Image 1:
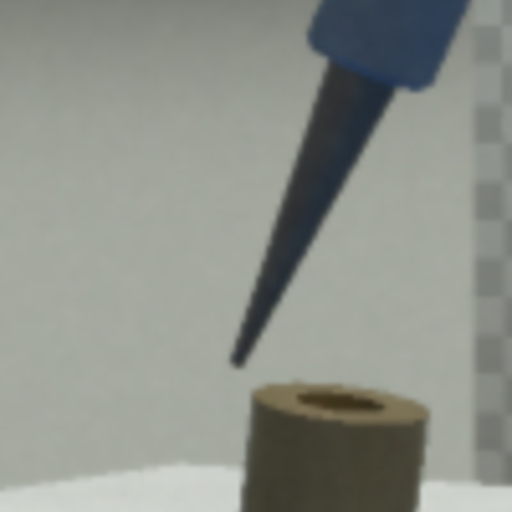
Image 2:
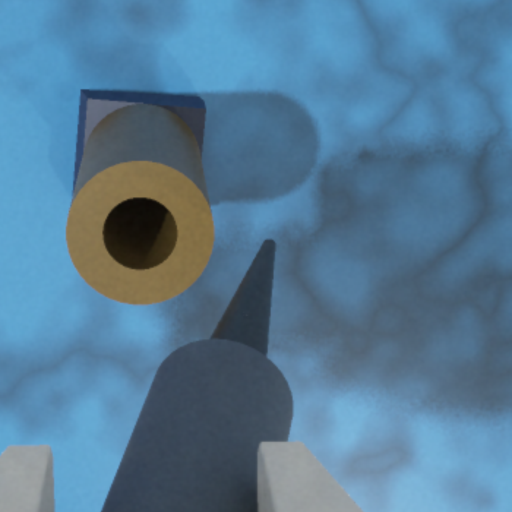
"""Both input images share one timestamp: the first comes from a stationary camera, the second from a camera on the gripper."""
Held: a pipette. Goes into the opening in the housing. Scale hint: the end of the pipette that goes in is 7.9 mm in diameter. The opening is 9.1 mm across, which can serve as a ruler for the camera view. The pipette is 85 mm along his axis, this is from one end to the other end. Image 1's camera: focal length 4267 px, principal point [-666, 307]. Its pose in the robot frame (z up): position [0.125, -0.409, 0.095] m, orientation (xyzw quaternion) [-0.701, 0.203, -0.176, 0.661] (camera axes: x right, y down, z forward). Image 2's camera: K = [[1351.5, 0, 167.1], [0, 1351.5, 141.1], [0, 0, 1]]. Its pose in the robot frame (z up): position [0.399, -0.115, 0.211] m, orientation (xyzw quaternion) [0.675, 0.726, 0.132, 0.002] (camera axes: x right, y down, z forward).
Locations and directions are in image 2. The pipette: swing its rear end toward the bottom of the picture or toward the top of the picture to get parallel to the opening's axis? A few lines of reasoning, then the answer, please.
Tip at [269, 244]
30 mm back along its center line: [230, 373]
If it were straight, that would be at [295, 322]
The difference has a component of 55.2 px toward the bottom of the picture
At about 9.53 px/mm, that's 55.2 / 9.53 = 5.8 mm
Its rear end leans asin(5.8 / 30) = 11° that way, so its tip points toward the top of the picture
Final answer: up

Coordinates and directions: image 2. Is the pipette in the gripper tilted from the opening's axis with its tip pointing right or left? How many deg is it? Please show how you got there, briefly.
Tip at [269, 244]
30 mm back along its center line: [230, 373]
If it were straight, that would be at [295, 322]
The difference has a component of 63.7 px left
At about 9.97 px/mm, that's 63.7 / 9.97 = 6.4 mm
Its rear end leans asin(6.4 / 30) = 12° that way, so its tip points right
Final answer: 12° right

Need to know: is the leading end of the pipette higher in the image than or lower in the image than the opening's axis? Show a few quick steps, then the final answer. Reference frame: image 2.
Tip at [269, 244], opening at [140, 233]
Gap along the axis ≈ 0.4 mm
Pushed straight in, it lands at [269, 243]
Its miss has a component of 10.7 px toward the bottom of the picture
Scale that way ≈ 8.0 px/mm
Offset = 10.7 / 8.0 = 1.3 mm
Final answer: lower
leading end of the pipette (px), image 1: [235, 365]
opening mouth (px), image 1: [340, 402]
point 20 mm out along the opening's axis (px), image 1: [362, 212]
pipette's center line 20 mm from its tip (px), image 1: [310, 194]
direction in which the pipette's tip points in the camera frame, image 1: [-0.34, 0.91, 0.25]
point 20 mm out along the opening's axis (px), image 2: [138, 280]
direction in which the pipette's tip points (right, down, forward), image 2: [0.20, -0.37, 0.91]
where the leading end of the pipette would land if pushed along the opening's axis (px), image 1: [235, 369]

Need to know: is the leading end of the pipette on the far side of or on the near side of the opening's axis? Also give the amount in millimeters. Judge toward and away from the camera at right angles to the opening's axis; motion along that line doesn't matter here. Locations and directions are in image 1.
11.2 mm to the far side

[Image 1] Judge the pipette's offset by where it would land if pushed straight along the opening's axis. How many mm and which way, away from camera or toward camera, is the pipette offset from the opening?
11.2 mm away from the camera.
